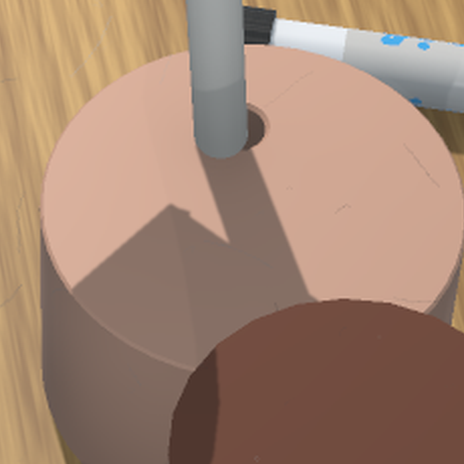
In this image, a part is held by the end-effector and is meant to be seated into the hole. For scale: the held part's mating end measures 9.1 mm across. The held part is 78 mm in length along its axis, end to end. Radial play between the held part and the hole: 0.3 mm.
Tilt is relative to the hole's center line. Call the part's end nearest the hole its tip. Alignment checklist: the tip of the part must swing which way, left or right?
left
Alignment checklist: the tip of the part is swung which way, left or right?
right
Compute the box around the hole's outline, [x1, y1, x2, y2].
[209, 104, 265, 147]
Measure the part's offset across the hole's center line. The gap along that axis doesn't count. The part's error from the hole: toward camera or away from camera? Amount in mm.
Toward camera, 3.7 mm.
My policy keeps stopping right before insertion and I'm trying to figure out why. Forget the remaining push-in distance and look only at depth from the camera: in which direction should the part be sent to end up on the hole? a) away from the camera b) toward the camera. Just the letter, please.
a
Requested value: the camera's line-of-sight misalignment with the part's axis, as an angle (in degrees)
41°
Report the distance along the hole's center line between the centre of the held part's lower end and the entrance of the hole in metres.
0.0005 m
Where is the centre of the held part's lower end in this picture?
(221, 139)
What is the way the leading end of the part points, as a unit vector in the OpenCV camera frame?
[0.01, 0.68, 0.73]
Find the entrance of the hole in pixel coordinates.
(237, 125)
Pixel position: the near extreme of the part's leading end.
(219, 158)
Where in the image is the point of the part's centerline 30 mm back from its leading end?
(215, 19)
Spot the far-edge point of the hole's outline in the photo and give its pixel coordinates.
(239, 104)
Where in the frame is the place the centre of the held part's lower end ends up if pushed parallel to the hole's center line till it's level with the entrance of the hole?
(221, 141)
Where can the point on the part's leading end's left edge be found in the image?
(197, 139)
